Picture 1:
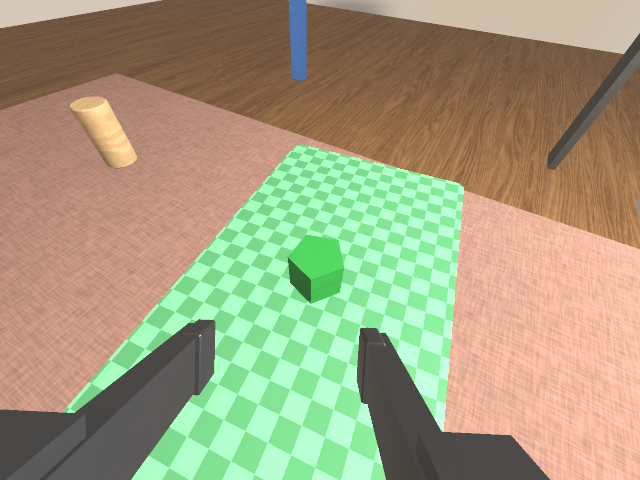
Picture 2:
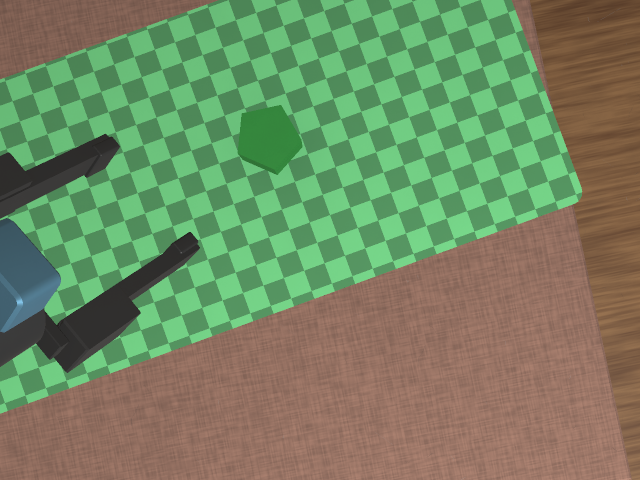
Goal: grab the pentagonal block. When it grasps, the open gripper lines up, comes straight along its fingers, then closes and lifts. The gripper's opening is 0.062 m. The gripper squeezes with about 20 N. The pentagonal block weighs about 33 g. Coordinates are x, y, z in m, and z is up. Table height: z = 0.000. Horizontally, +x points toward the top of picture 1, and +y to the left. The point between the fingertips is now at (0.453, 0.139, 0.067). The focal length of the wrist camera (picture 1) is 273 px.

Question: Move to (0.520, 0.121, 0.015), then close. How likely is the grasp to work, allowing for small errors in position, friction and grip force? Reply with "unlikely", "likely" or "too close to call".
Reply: likely

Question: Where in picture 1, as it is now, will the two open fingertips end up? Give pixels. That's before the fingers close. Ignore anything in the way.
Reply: (281, 280) and (364, 284)

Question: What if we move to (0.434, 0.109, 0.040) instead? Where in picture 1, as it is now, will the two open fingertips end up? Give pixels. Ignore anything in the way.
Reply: (285, 409) and (418, 416)
